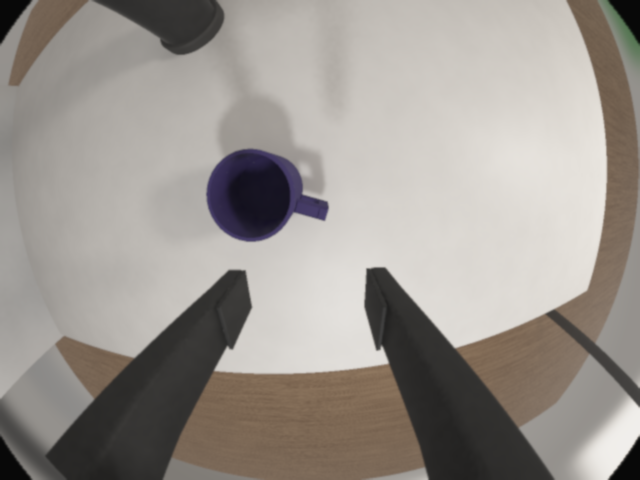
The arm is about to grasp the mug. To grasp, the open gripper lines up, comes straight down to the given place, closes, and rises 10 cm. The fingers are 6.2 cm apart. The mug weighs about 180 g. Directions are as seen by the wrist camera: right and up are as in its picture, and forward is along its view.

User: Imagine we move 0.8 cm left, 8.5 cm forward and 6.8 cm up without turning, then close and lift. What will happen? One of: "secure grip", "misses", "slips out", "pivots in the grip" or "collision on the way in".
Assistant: secure grip
